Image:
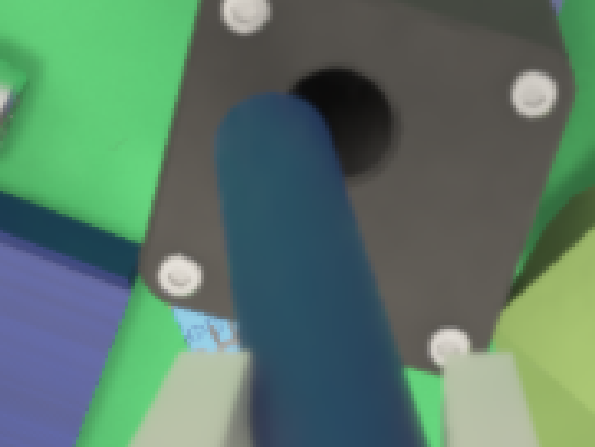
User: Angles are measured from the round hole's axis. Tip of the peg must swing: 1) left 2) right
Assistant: 2
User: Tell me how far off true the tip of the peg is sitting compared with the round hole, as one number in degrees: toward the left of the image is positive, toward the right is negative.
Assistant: 9°
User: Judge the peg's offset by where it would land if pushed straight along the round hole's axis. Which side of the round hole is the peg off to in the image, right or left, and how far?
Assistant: Left, 6.9 mm
